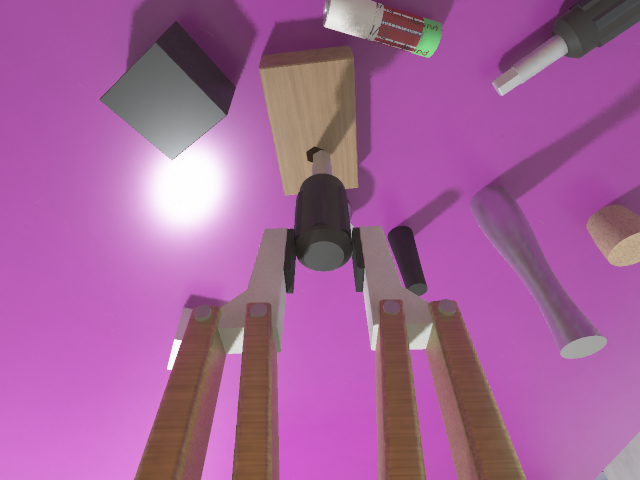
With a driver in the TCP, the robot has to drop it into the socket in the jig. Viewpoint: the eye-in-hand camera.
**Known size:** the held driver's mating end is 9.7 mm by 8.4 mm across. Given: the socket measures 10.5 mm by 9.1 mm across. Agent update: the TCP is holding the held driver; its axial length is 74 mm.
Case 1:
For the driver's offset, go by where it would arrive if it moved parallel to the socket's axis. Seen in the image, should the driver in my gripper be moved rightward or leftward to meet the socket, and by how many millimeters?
Leftward, 3 mm
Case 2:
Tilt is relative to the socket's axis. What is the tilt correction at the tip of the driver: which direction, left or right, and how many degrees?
Left, 2°
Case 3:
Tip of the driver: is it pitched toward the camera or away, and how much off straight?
Away, 4°
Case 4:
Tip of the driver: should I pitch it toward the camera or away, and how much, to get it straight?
Toward, 4°
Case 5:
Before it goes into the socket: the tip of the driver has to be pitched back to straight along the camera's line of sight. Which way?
Toward the lens
